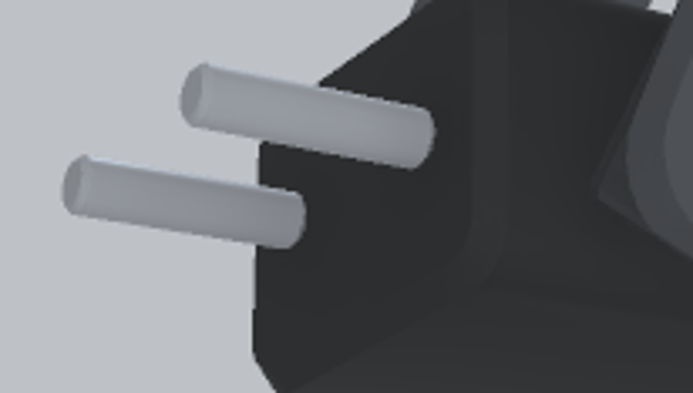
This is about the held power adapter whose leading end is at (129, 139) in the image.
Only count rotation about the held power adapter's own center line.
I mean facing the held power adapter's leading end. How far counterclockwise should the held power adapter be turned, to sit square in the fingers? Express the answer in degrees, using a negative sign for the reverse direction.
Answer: -11

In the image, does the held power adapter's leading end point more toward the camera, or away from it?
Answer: toward

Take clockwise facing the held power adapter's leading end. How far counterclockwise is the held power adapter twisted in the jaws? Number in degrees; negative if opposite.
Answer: 11

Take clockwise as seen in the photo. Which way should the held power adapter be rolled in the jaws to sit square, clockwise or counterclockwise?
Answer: clockwise

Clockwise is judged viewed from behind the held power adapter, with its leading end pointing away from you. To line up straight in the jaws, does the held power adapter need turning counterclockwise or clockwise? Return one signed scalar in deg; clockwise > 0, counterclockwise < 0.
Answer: -11
